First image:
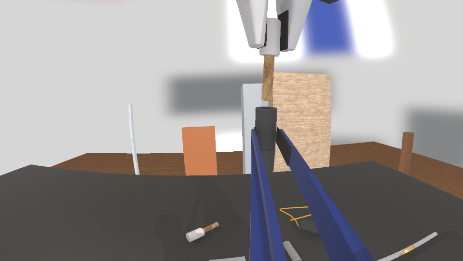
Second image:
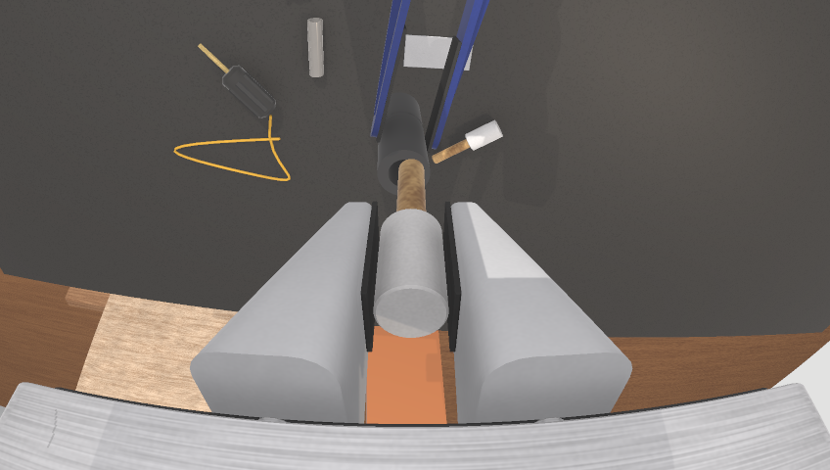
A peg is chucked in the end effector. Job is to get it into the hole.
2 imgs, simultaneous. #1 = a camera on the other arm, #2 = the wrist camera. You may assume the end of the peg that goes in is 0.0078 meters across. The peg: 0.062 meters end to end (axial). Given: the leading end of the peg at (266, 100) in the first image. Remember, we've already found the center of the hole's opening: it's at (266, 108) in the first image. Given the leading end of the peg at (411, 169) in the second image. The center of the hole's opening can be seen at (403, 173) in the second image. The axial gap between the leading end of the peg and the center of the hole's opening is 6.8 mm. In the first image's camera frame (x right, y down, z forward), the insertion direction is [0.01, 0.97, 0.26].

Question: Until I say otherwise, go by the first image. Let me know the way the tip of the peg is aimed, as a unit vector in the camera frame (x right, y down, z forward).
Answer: [-0.04, 0.96, 0.27]

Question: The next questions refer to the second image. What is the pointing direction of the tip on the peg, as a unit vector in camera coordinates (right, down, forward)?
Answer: [-0.01, -0.59, 0.81]

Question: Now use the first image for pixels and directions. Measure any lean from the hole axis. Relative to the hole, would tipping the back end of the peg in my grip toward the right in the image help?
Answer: No

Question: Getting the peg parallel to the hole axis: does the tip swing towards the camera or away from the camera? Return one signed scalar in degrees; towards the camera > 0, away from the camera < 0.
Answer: 0.3

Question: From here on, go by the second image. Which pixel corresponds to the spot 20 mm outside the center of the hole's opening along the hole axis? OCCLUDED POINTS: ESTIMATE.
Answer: (406, 207)

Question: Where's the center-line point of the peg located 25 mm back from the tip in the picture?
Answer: (411, 213)

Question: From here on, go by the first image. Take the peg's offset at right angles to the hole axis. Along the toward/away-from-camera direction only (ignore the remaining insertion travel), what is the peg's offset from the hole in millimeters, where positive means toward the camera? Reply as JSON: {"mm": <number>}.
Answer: {"mm": 5.8}

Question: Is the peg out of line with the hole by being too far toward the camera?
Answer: Yes

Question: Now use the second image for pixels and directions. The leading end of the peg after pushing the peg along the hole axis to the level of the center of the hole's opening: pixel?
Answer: (410, 158)

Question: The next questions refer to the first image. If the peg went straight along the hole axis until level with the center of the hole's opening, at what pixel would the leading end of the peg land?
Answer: (266, 109)

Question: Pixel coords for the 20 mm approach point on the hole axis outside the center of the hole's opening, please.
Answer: (266, 82)

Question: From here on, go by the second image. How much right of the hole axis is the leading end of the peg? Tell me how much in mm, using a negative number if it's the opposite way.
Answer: 2.5

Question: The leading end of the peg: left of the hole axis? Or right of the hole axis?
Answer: Right

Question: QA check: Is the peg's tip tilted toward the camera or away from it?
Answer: The tip is tilted 1.8° away from the camera.
